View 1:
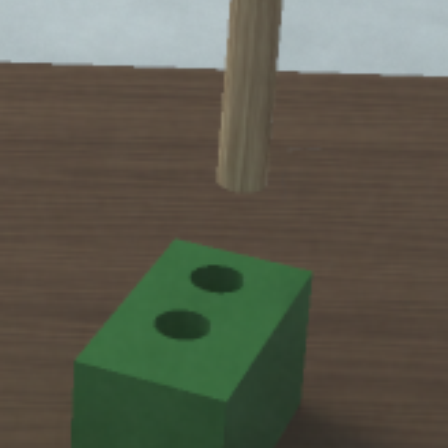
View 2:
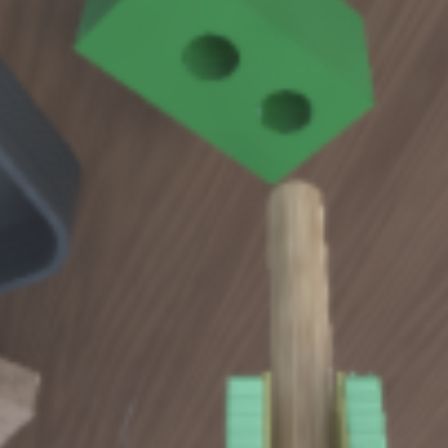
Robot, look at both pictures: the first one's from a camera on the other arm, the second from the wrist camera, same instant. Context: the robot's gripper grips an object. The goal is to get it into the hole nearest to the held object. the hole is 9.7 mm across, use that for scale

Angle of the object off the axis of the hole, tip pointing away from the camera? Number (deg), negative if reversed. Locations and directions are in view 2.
0

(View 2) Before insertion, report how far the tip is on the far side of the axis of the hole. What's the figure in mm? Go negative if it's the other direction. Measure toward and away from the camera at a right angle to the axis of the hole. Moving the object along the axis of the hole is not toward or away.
4.1
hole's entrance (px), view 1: (217, 278)
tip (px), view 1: (242, 181)
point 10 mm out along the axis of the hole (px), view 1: (221, 227)
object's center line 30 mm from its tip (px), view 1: (254, 19)
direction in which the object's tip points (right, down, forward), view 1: [-0.04, 0.93, 0.36]
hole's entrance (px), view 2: (285, 112)
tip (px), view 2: (295, 201)
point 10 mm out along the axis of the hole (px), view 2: (286, 151)
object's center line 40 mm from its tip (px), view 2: (301, 408)
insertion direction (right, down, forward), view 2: [0.00, -0.61, 0.79]
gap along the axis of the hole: 17.7 mm
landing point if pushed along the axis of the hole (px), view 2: (293, 130)
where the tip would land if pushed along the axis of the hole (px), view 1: (235, 272)

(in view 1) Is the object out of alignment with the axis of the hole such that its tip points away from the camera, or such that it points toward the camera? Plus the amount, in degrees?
0 degrees
